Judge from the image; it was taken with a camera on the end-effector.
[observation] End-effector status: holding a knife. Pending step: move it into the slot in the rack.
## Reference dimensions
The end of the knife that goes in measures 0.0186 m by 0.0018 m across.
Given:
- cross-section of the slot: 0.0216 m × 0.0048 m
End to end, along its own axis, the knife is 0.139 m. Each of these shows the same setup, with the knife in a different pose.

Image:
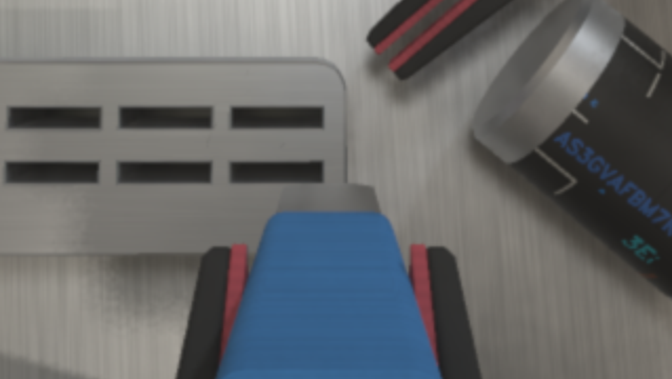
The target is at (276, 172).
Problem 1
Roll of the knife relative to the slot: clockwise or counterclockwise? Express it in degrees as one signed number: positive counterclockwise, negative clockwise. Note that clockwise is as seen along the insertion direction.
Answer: 0.0
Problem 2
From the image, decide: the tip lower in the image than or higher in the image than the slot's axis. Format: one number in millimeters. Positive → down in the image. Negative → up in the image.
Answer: 0
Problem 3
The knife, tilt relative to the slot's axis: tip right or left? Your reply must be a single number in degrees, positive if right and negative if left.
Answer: +0.8
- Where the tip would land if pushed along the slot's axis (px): (327, 170)

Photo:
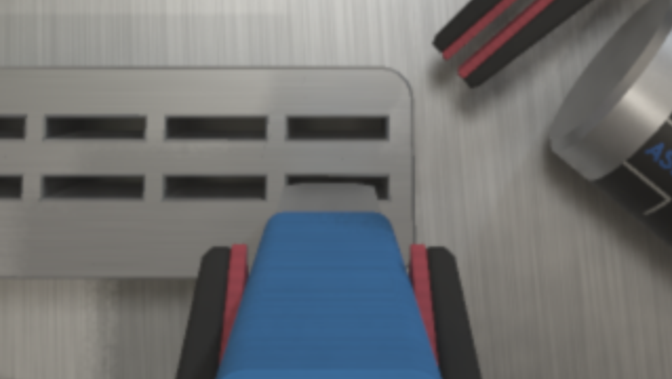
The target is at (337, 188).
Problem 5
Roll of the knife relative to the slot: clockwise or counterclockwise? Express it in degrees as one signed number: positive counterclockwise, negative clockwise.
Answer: 0.0
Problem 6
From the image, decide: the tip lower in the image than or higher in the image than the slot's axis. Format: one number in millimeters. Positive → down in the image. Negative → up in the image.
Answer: -1
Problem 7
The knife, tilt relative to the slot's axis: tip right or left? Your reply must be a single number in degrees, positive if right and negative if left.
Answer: -0.9
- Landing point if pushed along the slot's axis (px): (328, 184)

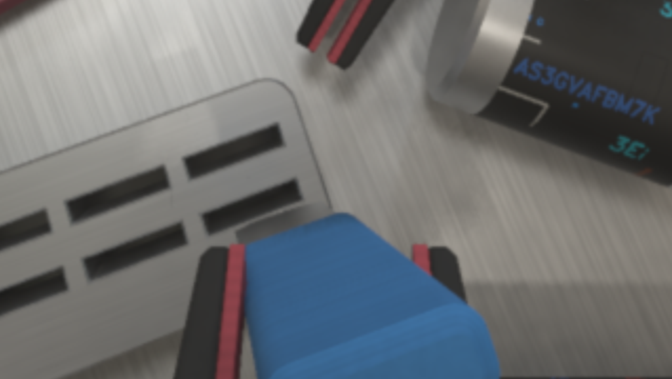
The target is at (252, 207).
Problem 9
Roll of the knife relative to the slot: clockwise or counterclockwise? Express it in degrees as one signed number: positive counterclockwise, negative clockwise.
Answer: -1.8
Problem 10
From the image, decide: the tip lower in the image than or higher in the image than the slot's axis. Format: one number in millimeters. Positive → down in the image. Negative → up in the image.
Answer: +1
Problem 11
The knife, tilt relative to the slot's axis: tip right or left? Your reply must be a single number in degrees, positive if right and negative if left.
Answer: -0.3
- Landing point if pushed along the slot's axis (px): (275, 211)

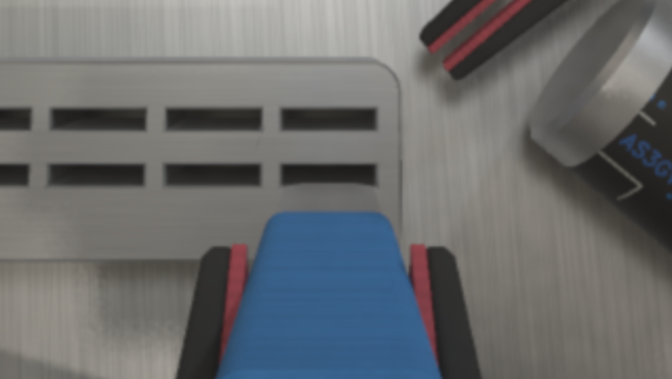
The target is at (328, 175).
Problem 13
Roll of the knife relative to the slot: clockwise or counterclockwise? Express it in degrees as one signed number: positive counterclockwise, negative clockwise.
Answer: 0.0
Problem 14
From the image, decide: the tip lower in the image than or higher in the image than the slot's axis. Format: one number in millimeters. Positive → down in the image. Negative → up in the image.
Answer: 0
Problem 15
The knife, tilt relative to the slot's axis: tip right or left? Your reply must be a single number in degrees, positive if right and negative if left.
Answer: 0.0
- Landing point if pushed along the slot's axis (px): (328, 175)

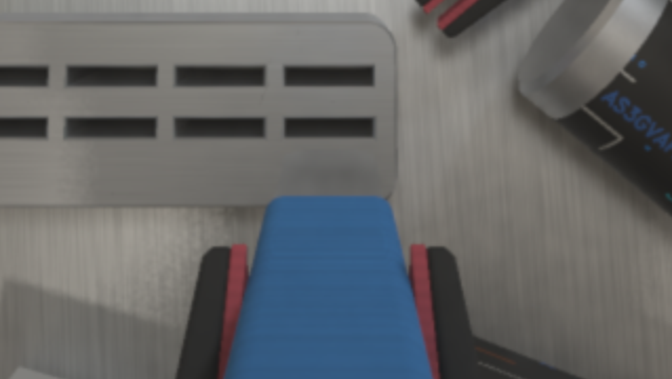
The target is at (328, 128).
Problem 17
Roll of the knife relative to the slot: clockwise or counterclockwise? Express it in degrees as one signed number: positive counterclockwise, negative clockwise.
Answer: 0.0
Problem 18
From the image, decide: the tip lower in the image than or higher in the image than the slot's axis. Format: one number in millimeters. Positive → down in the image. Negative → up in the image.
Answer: 0
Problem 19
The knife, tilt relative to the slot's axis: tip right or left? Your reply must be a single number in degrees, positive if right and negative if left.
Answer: +0.1
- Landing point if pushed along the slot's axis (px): (329, 128)

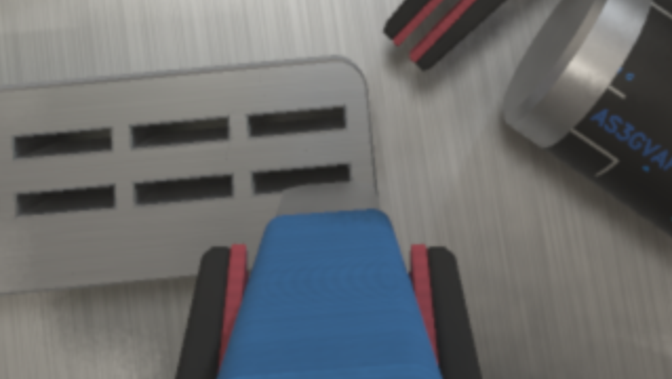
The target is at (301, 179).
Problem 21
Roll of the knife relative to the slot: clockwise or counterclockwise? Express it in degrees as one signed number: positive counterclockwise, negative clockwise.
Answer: -1.0
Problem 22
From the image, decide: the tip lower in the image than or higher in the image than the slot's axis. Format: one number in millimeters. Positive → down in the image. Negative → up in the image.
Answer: 0
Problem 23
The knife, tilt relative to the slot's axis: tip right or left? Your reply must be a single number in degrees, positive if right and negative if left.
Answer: 0.0
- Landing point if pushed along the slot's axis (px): (328, 178)

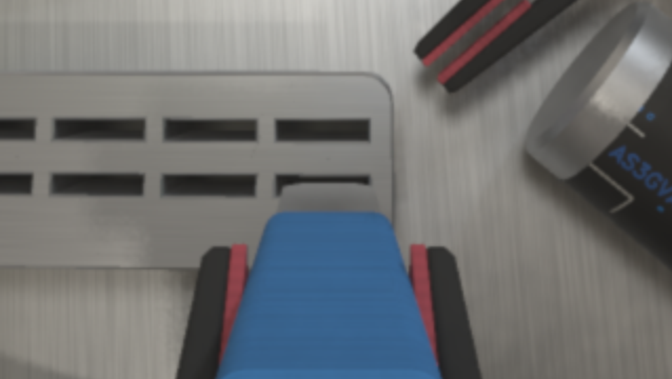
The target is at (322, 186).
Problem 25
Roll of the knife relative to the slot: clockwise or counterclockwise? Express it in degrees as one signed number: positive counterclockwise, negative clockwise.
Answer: 0.0
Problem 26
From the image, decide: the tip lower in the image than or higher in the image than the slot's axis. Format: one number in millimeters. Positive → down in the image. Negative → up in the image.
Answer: -2
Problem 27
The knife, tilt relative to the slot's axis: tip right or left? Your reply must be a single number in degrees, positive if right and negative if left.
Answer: -3.0
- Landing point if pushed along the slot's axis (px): (332, 175)
